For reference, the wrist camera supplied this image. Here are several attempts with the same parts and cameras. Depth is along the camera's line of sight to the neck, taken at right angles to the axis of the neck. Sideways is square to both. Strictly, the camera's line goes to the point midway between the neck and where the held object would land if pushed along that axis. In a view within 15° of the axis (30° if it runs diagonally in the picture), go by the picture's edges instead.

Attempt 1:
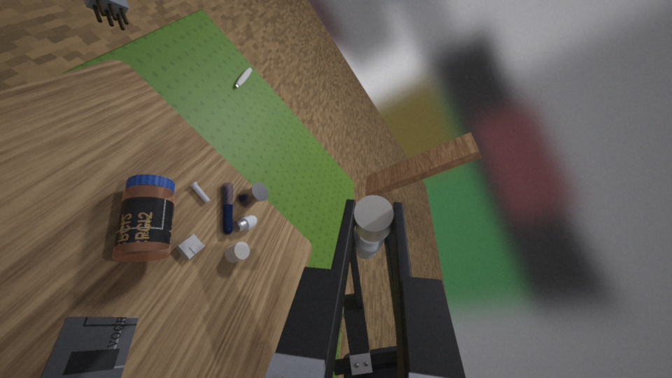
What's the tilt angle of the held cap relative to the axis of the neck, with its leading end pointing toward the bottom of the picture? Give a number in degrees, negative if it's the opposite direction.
8
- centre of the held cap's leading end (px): (373, 225)

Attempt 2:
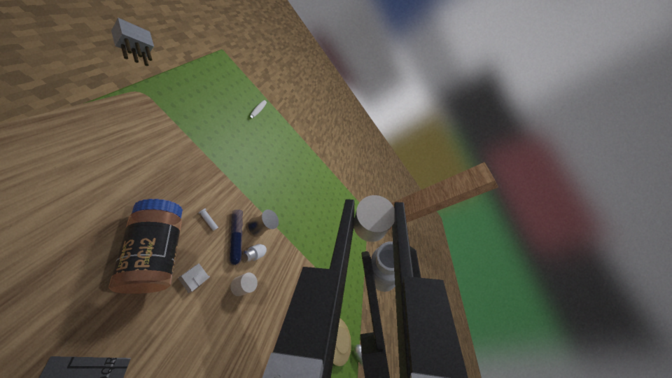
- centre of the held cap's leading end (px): (370, 224)

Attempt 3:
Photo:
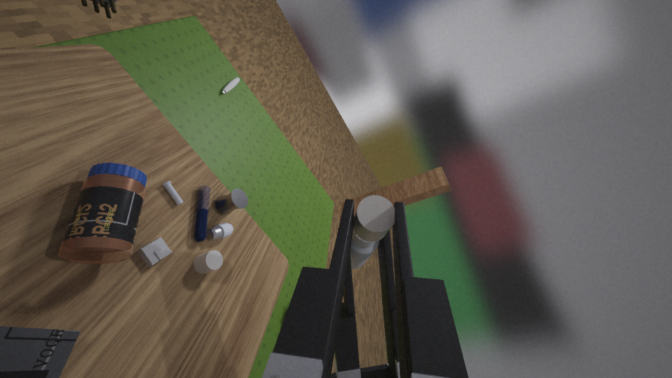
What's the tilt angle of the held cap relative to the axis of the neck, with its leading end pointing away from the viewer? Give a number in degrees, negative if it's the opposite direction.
0
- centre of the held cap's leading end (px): (370, 224)

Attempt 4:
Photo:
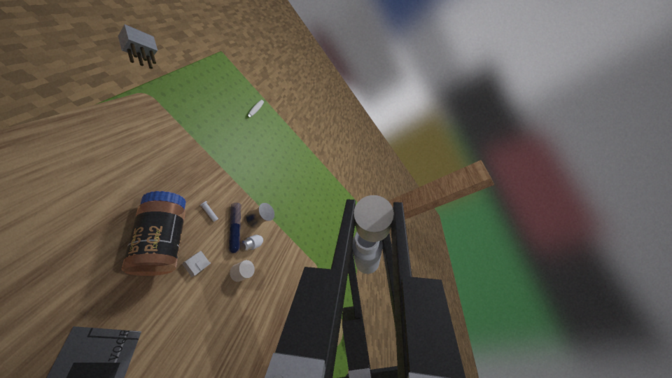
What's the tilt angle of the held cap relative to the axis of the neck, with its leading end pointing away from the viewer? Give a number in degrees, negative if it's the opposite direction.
0
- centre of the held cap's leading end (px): (372, 224)

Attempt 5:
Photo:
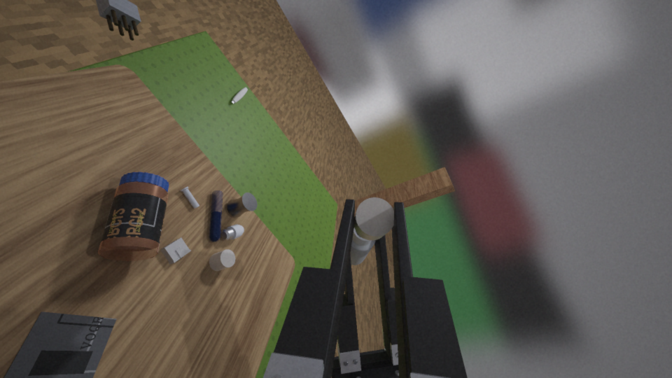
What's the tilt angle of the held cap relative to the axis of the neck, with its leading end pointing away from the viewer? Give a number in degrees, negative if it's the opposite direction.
9
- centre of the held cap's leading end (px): (370, 222)

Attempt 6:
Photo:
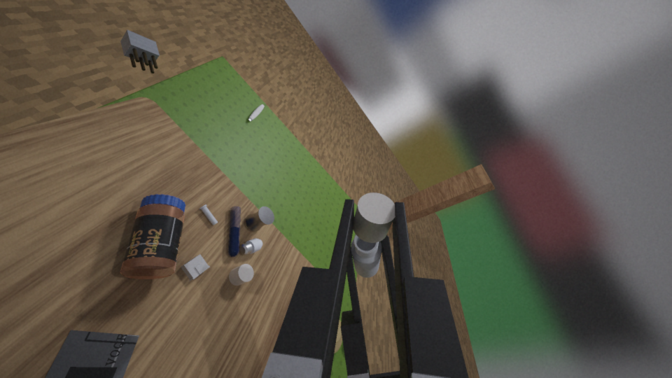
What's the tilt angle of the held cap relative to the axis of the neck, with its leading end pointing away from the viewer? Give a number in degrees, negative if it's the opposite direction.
-14
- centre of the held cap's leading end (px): (370, 227)

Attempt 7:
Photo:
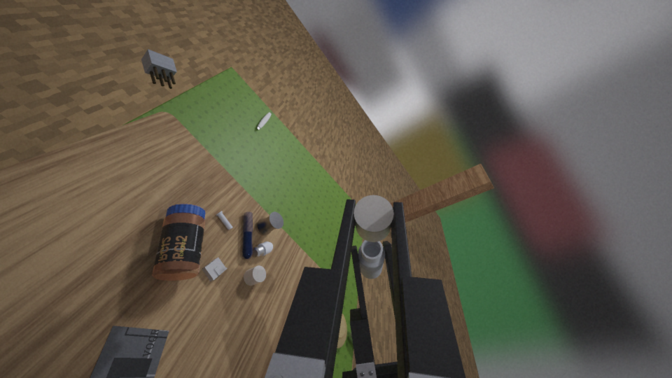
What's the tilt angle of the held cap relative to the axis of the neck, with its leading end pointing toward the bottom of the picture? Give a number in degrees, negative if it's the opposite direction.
0
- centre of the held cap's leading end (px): (373, 225)

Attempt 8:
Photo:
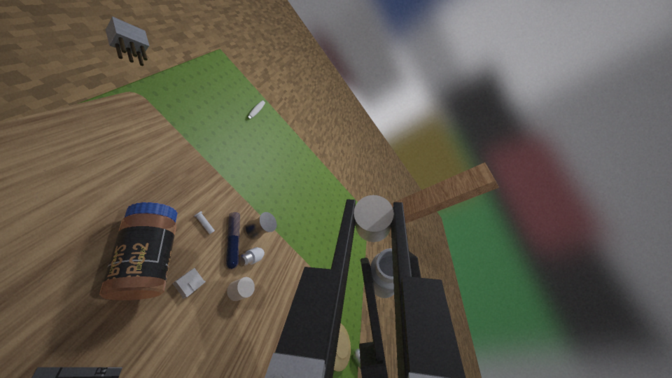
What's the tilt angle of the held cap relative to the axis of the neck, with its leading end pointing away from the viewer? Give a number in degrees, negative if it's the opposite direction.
0
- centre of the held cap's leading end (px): (373, 225)
